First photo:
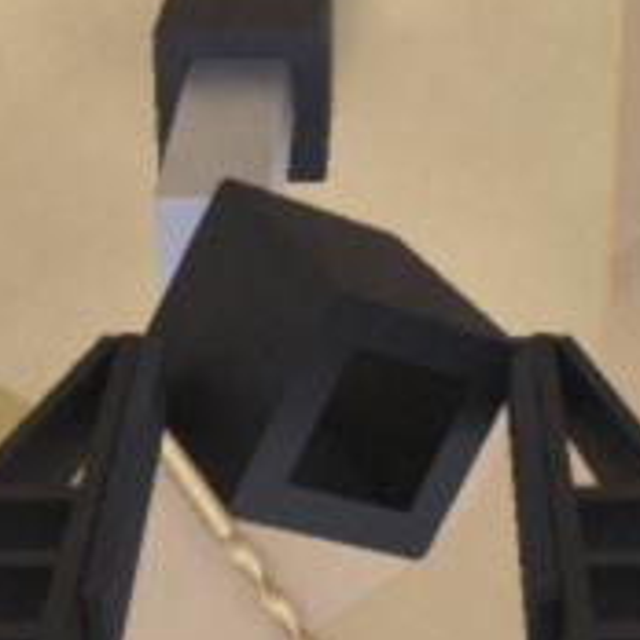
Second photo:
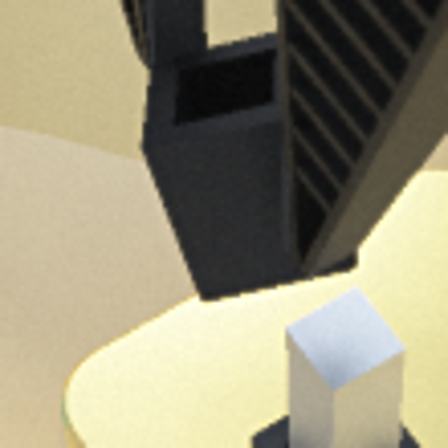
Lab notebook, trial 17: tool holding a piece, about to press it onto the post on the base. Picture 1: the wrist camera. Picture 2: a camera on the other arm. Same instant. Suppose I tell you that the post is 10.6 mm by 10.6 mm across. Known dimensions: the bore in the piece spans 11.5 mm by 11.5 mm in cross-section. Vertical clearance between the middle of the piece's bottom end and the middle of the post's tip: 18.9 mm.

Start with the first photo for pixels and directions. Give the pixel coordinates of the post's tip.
(212, 248)
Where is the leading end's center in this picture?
(264, 303)
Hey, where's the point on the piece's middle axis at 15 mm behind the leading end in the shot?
(342, 387)
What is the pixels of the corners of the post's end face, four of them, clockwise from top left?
(152, 197), (267, 197), (270, 297), (158, 297)
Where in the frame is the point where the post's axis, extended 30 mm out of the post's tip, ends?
(176, 428)
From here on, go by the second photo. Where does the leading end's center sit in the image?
(280, 240)
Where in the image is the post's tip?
(345, 337)
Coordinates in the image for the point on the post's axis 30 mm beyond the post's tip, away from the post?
(346, 208)
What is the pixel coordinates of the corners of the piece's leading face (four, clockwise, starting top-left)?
(206, 211), (357, 177), (359, 271), (200, 306)
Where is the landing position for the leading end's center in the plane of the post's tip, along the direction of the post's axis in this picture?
(283, 319)
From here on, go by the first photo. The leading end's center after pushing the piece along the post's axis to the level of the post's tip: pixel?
(278, 201)
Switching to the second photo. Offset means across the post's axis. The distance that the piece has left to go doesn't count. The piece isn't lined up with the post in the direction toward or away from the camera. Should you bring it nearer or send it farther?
Nearer
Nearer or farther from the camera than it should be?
farther
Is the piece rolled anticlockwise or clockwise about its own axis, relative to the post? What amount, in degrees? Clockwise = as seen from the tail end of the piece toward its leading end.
30° clockwise
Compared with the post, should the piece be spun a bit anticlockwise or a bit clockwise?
anticlockwise
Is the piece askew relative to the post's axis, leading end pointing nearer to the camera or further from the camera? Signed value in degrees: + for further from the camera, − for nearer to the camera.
-23
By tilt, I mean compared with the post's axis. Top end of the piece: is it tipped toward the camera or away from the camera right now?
away
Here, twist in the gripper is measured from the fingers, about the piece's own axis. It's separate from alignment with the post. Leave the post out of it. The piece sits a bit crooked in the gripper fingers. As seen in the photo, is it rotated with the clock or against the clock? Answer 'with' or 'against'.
with
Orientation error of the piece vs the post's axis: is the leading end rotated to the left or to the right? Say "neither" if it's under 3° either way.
Right
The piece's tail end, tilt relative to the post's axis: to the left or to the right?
Left
